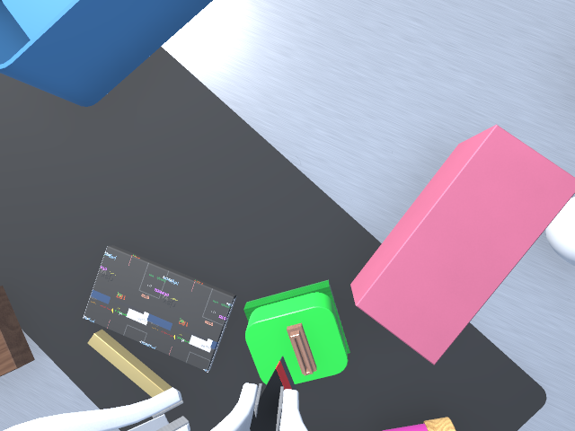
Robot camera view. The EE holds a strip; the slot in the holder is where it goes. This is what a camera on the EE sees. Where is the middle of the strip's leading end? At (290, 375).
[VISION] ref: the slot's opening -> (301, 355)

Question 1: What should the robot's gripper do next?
Tilt the strip's back end 17° to the right and 5° toward the viewer, pivoting on its tip. Twist it 3° clockwise, as seen from its back end. Shift the strip 6.1 mm to the right and 8.2 mm away from the viewer. Then guide it straight in.
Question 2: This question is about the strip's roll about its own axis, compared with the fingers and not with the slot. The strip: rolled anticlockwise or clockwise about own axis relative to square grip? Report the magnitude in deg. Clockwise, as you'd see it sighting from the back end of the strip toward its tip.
29° anticlockwise
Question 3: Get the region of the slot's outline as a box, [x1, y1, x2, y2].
[294, 337, 309, 372]
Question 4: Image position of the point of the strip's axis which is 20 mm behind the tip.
(276, 403)
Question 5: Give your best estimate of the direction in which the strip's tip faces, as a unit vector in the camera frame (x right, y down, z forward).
[0.34, -0.30, 0.89]
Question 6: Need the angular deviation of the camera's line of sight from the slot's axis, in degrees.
35
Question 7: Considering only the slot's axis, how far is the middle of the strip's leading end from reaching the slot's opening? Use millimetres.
29.6 mm
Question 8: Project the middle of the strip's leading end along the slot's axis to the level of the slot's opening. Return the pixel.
(292, 343)
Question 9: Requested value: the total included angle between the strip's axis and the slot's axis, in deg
18
